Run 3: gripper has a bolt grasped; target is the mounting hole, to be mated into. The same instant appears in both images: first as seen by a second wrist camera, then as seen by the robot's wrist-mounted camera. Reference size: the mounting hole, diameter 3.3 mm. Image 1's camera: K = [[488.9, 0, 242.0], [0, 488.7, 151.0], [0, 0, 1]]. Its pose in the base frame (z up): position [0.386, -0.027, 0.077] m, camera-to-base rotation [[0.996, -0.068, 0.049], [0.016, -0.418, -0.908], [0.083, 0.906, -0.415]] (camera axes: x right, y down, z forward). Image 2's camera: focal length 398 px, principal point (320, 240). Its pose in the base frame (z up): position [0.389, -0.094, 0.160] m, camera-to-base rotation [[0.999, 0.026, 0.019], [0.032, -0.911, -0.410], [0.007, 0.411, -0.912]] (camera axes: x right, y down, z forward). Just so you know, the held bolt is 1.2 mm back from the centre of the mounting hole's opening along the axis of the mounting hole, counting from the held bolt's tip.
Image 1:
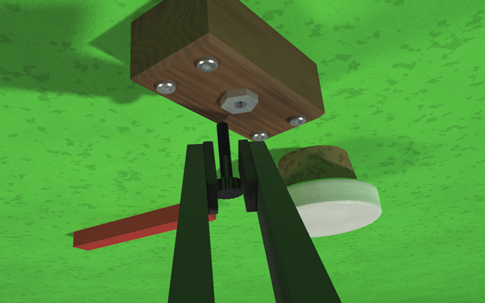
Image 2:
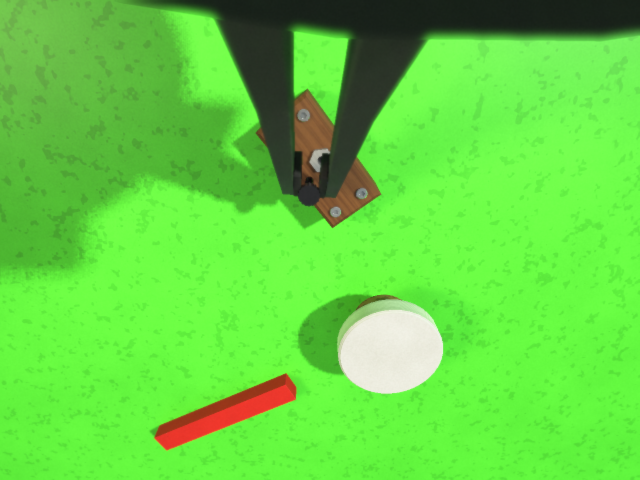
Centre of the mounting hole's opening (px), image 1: (239, 104)
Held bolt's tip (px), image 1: (222, 124)
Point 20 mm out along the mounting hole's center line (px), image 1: (246, 184)
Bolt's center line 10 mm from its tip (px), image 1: (225, 161)
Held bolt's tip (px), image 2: (309, 180)
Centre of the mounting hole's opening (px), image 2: (321, 160)
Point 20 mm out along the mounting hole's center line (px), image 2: (322, 175)
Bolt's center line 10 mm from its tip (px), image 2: (309, 188)
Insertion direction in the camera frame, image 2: [-0.01, -0.41, 0.91]
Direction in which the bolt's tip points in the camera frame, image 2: [-0.02, -0.41, 0.91]
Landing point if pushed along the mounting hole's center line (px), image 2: (309, 179)
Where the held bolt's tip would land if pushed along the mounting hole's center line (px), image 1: (221, 120)
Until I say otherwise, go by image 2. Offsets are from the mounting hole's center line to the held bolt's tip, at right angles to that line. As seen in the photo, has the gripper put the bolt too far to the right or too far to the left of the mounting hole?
It has put it too far to the left.
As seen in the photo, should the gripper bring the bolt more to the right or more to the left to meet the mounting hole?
It should bring it more to the right.
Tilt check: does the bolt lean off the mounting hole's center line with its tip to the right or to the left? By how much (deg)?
1 deg left
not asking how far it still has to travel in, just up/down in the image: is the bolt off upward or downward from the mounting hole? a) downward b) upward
a
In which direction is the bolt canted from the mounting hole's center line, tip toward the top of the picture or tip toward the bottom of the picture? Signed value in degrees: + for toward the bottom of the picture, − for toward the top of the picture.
0
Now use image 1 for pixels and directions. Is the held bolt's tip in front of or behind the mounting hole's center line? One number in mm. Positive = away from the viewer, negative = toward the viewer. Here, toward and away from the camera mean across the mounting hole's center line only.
6.8
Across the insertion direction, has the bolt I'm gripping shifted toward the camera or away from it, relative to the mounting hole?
It has shifted away from the camera.
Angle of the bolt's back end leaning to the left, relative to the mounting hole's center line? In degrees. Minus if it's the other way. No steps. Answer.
-1
